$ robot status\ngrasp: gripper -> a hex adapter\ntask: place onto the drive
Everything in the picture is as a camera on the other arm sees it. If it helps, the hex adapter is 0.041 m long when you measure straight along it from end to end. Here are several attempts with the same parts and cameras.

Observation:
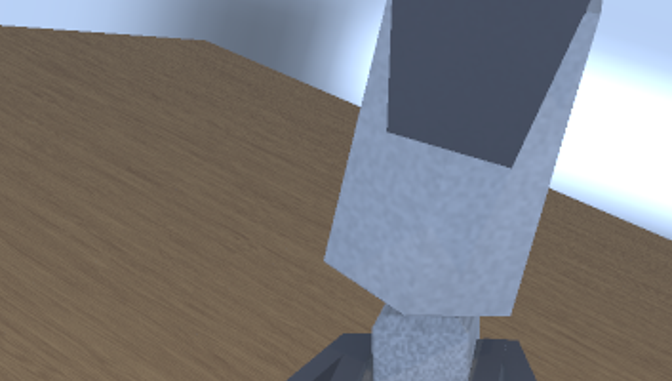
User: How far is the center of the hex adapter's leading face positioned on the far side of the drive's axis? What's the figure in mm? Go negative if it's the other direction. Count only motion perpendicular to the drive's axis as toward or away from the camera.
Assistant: 0.1
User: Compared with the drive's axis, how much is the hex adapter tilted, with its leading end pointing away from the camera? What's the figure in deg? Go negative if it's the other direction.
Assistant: 9
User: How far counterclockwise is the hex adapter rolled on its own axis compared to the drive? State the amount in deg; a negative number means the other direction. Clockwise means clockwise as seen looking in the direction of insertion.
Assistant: 0
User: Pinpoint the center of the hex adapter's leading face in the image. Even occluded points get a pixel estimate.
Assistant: (426, 265)
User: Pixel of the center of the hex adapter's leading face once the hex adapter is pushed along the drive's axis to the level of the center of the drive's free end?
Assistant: (426, 302)

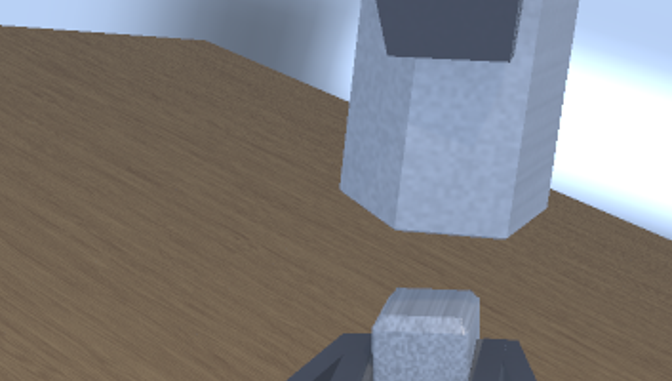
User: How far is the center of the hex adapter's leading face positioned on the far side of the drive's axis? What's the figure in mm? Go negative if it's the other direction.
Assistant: 5.0
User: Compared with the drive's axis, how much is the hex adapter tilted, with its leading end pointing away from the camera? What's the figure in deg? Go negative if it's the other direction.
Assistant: 4
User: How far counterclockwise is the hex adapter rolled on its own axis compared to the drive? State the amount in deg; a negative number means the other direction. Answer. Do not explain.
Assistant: -17
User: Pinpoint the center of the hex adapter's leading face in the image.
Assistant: (444, 200)
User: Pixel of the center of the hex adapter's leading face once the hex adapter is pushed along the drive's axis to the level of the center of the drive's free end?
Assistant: (444, 288)

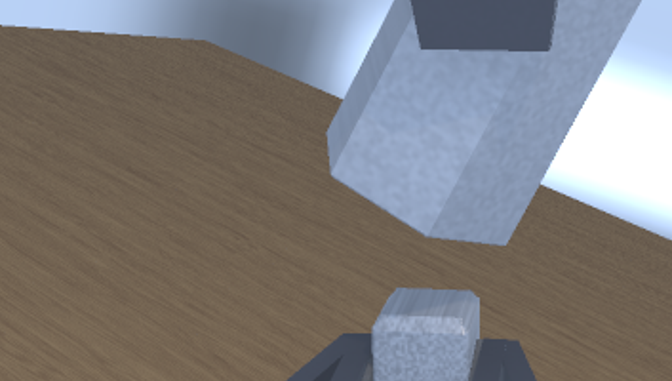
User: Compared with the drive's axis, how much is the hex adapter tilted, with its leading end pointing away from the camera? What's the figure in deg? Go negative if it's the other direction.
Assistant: 5
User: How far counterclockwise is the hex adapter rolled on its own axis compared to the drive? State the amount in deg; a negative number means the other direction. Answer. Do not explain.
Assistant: 18
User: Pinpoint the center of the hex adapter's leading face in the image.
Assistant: (413, 189)
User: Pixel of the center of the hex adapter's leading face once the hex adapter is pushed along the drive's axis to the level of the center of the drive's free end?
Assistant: (414, 302)
